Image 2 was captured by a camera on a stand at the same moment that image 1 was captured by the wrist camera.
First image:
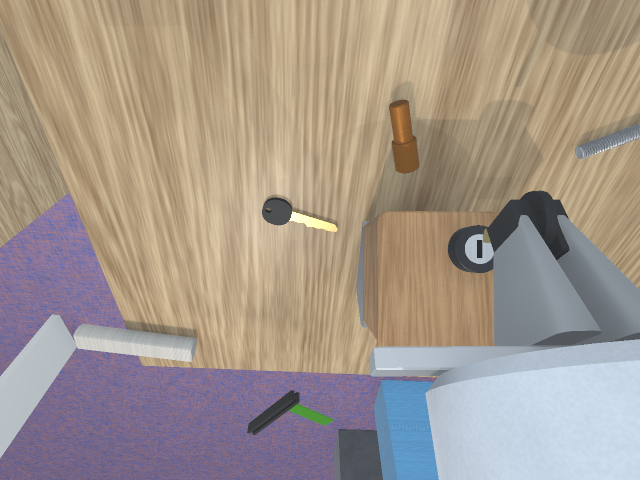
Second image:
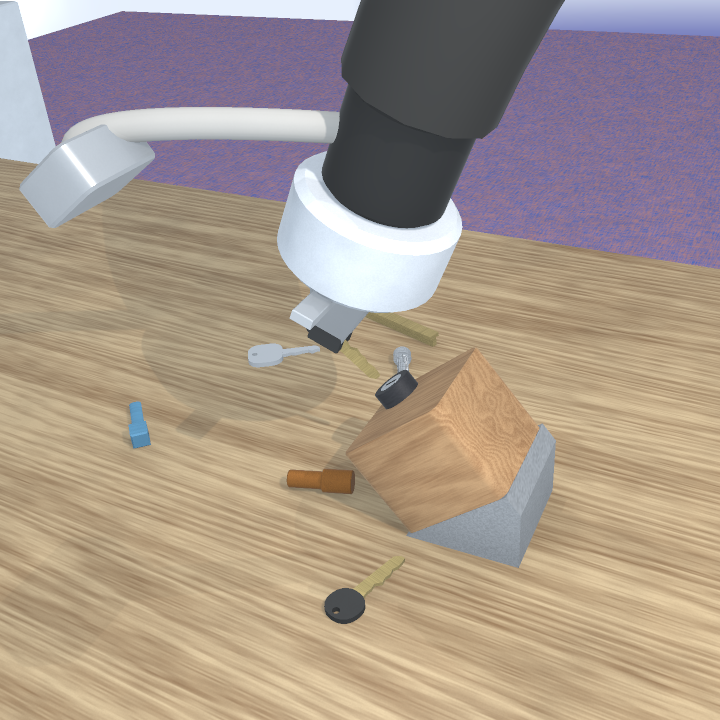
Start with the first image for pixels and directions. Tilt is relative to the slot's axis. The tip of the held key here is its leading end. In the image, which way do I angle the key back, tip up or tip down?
Tip up
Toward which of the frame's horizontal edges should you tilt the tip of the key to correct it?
Toward the top edge
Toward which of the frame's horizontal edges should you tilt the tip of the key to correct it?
Toward the top edge
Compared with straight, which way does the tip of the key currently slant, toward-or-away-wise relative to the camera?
Away from the camera
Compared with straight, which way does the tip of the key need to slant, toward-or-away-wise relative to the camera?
Toward the camera
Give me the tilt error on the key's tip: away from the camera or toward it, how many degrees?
Away from the camera, 5°
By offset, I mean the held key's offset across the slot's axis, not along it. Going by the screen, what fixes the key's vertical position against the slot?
Bring it lower
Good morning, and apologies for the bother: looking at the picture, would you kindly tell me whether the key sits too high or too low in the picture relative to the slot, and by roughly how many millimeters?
Too high, by 4 mm
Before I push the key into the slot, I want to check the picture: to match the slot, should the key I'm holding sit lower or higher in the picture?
lower
